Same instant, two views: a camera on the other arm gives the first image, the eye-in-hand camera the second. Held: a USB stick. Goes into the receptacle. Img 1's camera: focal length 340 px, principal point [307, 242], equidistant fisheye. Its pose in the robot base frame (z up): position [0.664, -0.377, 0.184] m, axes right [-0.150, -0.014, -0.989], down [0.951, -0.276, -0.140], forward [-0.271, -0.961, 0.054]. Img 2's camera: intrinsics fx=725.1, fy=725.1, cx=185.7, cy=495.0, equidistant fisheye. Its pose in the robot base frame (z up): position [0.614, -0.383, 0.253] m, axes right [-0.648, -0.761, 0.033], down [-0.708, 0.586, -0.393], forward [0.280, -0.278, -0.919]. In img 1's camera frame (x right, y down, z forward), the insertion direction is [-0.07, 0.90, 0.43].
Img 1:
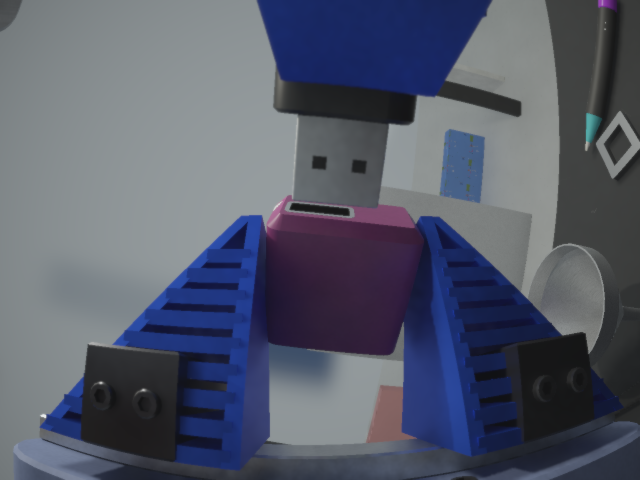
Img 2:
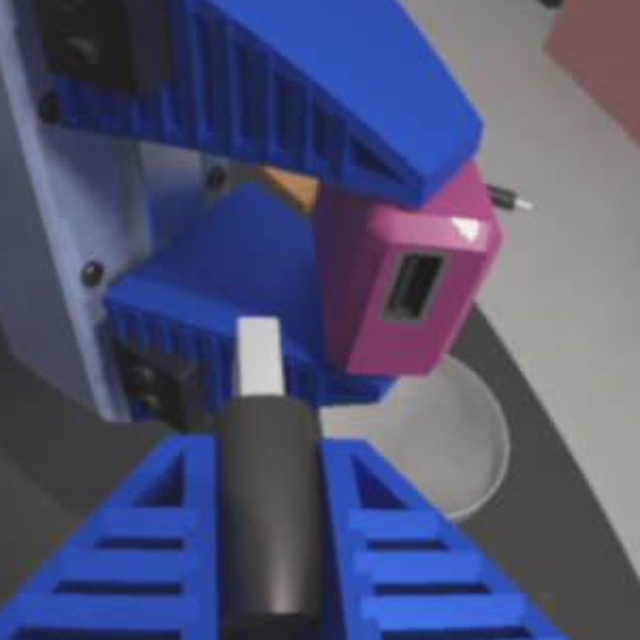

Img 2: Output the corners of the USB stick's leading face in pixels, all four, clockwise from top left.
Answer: [237, 316], [277, 316], [268, 377], [232, 377]
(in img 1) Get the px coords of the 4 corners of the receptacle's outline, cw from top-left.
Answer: [291, 202], [349, 208], [350, 216], [288, 210]
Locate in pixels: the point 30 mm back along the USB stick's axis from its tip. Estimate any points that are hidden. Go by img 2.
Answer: [265, 596]
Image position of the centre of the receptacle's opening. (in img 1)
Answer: [320, 209]
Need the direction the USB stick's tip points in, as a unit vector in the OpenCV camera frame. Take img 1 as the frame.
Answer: [-0.07, 0.90, 0.42]
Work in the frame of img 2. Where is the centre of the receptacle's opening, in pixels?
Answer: [412, 288]
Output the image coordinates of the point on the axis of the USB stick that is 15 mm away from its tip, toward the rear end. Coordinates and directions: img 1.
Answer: [345, 94]
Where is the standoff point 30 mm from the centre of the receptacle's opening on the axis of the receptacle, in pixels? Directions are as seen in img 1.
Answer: [333, 62]
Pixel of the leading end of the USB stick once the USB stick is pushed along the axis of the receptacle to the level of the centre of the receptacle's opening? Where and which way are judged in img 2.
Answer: [251, 292]
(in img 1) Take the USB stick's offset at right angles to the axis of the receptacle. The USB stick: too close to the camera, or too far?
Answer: Too close
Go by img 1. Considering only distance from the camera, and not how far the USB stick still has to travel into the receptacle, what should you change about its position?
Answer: Move it farther from the camera
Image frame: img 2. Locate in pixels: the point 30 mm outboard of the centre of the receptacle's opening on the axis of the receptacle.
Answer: [451, 507]
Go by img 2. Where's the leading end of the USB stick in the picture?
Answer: [254, 348]
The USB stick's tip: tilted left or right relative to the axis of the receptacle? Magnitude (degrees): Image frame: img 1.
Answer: 0.0 degrees
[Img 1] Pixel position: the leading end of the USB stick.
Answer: [334, 200]
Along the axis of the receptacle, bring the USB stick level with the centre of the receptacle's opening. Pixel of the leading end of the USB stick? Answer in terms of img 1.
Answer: [328, 254]
